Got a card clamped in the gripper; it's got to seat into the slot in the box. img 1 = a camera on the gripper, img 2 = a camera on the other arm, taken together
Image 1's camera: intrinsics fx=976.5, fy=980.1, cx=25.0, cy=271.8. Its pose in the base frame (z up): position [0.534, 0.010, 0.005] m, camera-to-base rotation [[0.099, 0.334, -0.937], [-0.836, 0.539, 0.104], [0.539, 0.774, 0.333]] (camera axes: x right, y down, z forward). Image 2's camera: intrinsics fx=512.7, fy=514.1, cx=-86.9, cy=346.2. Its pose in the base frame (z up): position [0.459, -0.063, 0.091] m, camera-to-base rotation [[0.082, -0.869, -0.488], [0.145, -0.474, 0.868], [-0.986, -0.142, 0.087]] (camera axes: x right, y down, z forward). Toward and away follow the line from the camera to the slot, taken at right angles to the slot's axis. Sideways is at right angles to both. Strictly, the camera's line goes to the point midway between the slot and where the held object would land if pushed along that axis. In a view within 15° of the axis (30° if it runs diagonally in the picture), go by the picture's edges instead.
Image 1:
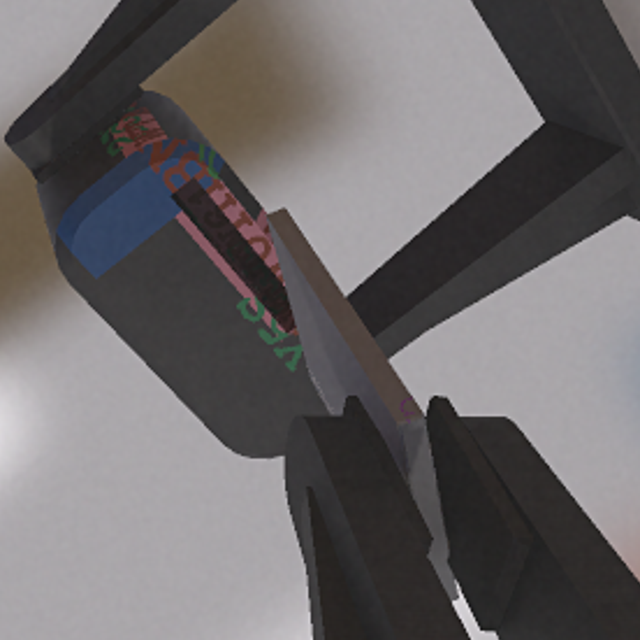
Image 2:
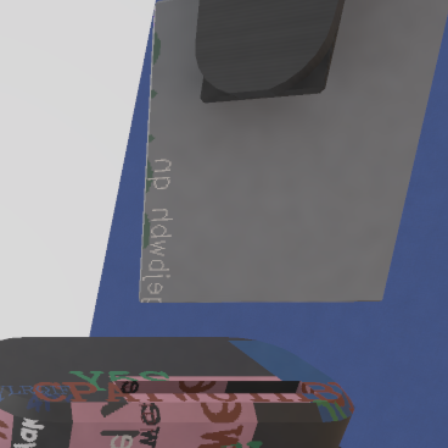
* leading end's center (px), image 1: (298, 297)
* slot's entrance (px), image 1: (242, 259)
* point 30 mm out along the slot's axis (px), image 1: (336, 394)
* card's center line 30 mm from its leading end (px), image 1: (420, 501)
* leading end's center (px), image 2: (250, 300)
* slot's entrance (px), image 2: (213, 387)
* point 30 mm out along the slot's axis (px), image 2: (282, 144)
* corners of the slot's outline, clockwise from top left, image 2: (113, 380), (300, 380), (318, 393), (123, 393)
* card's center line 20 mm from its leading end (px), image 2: (274, 114)
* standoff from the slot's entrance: 1.31 cm
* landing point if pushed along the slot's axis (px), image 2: (221, 396)
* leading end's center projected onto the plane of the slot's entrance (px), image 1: (260, 247)
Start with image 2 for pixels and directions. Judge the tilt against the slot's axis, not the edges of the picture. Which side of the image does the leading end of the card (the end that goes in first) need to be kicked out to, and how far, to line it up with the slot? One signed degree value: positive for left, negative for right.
7°
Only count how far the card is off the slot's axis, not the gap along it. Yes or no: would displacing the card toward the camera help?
No
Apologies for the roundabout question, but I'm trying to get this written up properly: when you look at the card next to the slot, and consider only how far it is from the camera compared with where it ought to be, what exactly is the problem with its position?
It's too close to the camera
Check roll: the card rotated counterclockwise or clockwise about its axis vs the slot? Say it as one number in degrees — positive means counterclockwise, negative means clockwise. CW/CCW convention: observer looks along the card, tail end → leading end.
-19
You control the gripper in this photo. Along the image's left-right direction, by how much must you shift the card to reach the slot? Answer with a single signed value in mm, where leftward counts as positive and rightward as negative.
+1.2 mm
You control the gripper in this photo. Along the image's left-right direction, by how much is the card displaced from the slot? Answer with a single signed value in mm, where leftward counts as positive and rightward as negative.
-1.2 mm
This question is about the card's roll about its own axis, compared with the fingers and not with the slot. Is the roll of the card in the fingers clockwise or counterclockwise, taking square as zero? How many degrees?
counterclockwise, 22°
